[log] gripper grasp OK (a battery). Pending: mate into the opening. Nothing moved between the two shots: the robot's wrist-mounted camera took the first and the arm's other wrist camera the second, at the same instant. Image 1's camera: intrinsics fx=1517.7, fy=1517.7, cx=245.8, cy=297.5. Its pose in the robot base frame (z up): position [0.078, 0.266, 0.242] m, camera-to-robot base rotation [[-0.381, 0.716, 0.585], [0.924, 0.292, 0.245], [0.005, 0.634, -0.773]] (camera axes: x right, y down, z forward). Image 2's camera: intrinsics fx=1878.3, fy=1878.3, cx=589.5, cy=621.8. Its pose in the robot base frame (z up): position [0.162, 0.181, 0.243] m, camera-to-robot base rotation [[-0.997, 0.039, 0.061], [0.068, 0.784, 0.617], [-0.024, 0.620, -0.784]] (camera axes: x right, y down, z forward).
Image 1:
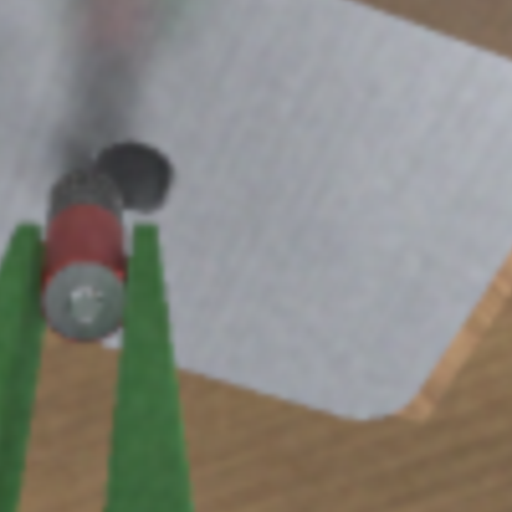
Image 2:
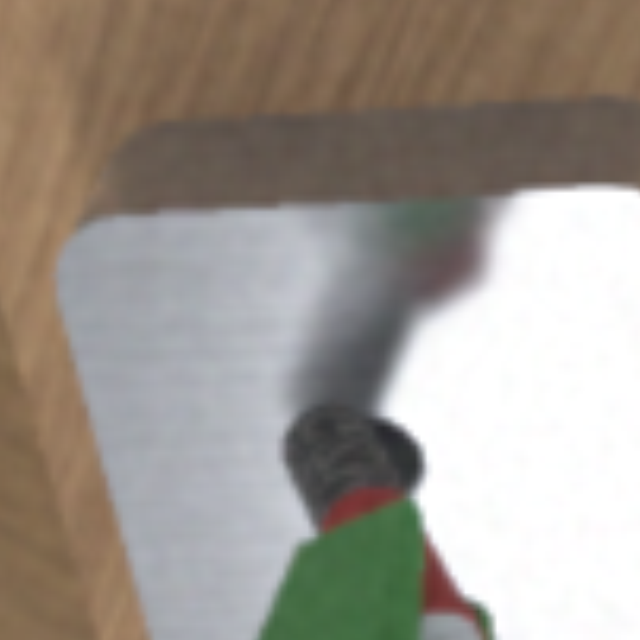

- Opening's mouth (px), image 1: [130, 179]
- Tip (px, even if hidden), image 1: [85, 204]
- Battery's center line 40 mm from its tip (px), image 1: [85, 291]
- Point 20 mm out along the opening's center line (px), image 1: [122, 265]
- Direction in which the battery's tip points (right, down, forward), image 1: [-0.10, -0.31, 0.94]
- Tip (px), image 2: [326, 444]
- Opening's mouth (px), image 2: [372, 463]
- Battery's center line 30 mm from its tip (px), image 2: [395, 580]
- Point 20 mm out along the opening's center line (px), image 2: [350, 566]
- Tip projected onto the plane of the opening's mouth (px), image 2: [331, 426]
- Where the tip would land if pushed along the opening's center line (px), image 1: [87, 188]
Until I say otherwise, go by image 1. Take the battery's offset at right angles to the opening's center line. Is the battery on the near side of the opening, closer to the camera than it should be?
No
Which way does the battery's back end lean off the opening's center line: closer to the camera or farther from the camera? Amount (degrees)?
Closer, 22 degrees
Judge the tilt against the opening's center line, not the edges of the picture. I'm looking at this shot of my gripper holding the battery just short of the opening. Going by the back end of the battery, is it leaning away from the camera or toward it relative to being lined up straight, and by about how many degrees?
Toward the camera, 22°
